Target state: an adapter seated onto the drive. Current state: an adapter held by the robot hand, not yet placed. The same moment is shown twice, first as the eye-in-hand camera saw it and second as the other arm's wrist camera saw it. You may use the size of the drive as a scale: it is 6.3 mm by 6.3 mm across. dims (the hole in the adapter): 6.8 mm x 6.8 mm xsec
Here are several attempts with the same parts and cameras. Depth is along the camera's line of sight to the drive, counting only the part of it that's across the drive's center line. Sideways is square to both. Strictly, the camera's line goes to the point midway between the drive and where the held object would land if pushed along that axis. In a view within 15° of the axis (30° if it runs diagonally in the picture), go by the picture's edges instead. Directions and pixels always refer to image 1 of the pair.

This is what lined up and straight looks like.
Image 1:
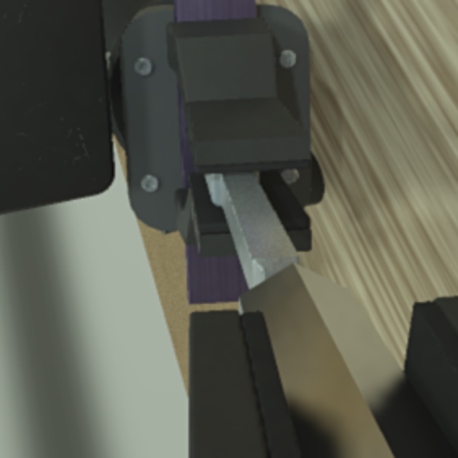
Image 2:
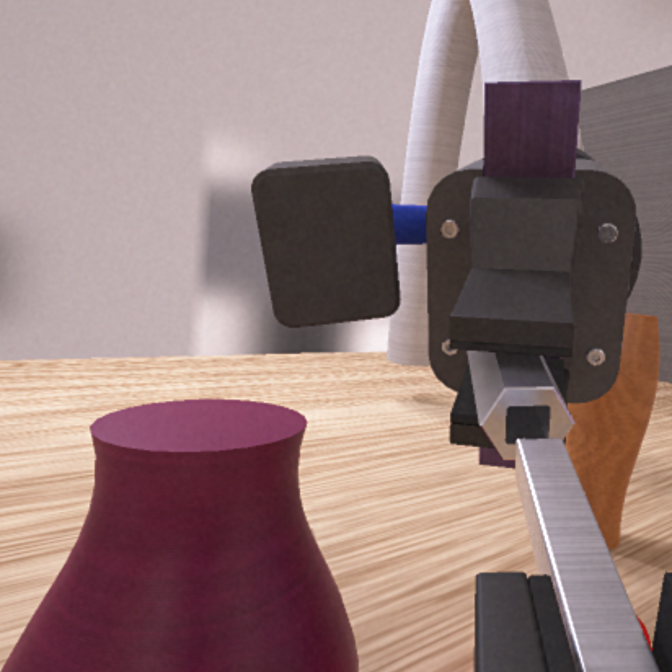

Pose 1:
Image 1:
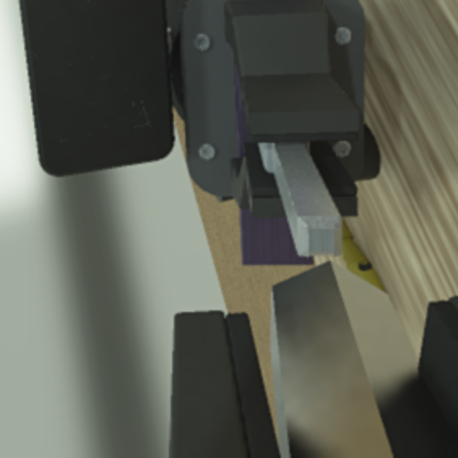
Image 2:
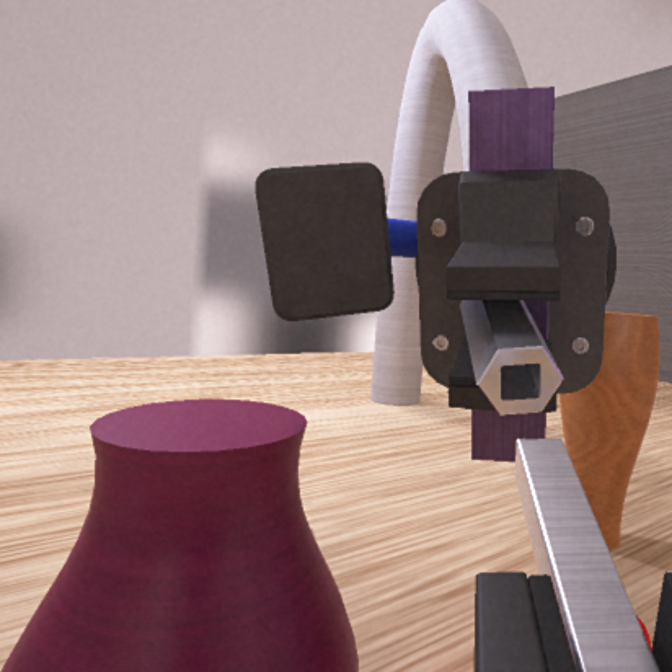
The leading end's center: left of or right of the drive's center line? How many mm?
left, 2.6 mm
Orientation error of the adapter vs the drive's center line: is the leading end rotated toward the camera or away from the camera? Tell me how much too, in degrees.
away, 2°
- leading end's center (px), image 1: [327, 317]
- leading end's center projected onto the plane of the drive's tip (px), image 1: [302, 242]

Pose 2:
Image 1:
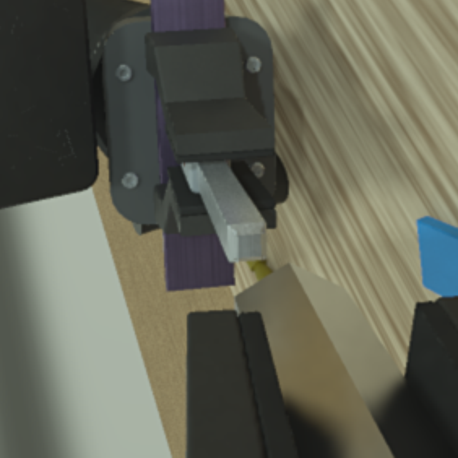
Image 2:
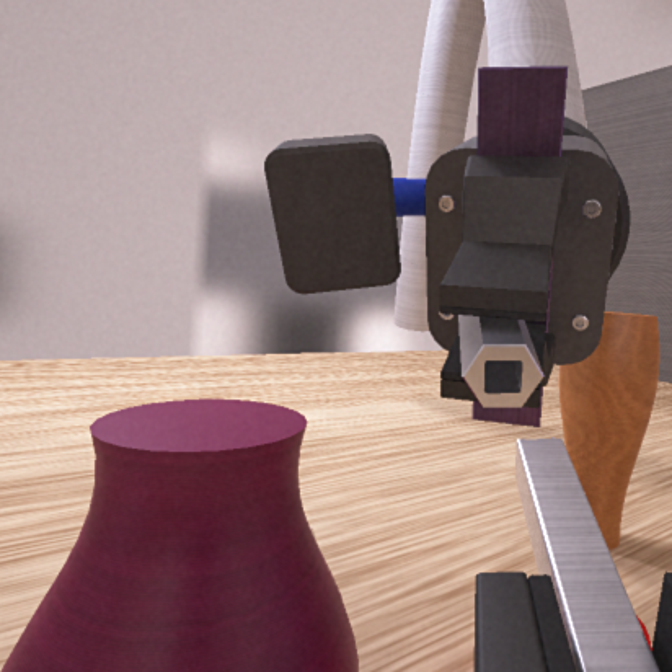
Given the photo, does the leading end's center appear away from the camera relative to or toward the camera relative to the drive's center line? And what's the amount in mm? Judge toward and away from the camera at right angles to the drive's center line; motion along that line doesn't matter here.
toward, 2.0 mm
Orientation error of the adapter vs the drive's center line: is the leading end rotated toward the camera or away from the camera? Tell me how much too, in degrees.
toward, 1°
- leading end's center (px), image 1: [289, 320]
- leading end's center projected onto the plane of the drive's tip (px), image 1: [244, 235]

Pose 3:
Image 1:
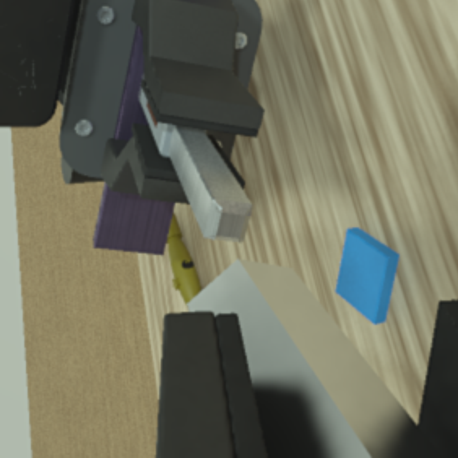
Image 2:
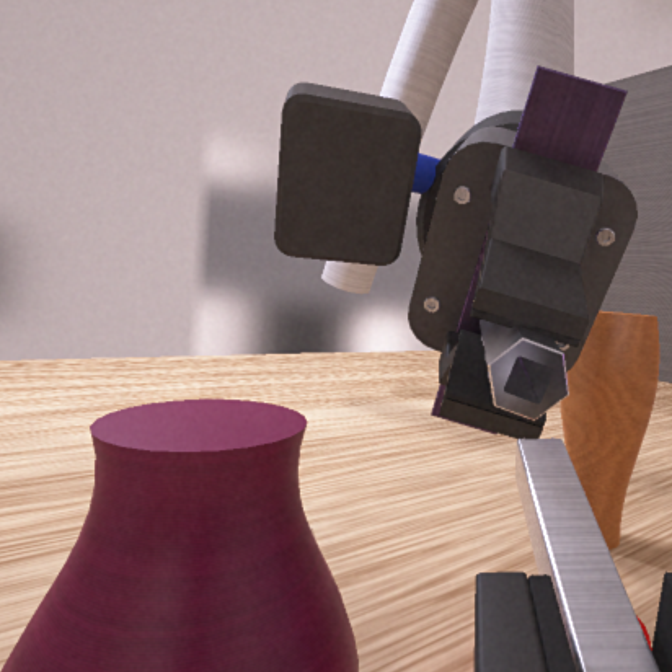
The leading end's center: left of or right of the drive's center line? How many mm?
left, 3.4 mm
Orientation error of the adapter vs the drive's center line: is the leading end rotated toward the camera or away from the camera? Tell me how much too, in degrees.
toward, 8°
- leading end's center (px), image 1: [242, 309]
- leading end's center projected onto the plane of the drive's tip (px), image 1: [208, 233]
